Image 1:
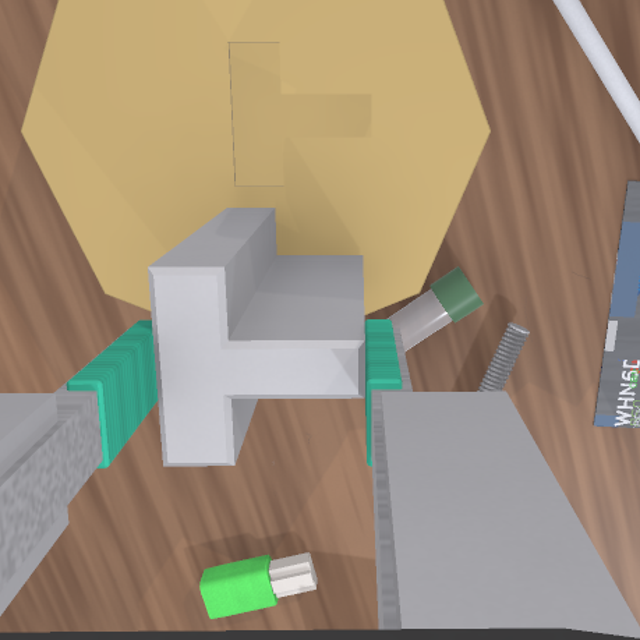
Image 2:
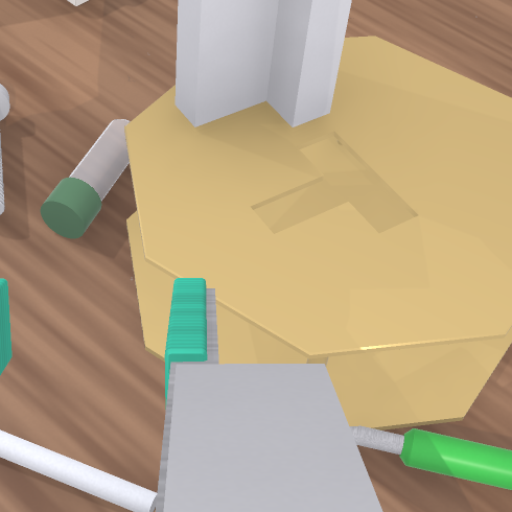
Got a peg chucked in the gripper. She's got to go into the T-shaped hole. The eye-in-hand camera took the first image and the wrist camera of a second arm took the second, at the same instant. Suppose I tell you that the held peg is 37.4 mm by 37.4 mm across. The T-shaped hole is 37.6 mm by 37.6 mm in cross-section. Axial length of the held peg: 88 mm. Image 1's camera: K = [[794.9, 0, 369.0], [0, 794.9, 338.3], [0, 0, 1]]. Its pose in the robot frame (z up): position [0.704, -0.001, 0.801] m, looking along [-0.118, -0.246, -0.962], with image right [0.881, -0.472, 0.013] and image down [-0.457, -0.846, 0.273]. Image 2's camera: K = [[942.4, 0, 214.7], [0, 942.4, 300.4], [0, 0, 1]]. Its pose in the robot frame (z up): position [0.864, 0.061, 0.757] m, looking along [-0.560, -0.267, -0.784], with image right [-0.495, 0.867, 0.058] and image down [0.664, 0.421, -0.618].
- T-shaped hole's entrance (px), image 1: (301, 115)
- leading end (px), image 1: (297, 273)
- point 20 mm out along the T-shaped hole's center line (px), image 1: (295, 116)
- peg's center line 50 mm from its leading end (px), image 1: (280, 317)
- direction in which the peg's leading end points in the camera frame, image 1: [-0.01, -0.28, 0.96]
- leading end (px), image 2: (239, 99)
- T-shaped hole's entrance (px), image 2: (320, 195)
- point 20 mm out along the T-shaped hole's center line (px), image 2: (331, 138)
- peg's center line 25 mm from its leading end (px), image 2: (246, 26)
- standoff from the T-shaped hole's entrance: 0.3 mm
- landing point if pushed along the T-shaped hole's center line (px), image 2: (239, 99)
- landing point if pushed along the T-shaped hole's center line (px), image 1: (297, 273)
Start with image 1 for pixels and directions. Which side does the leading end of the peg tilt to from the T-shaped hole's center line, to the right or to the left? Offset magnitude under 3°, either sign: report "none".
none
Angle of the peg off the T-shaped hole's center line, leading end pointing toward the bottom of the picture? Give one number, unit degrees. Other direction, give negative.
0
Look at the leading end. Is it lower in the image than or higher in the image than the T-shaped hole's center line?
lower
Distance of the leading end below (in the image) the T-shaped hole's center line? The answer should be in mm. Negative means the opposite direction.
+43.0
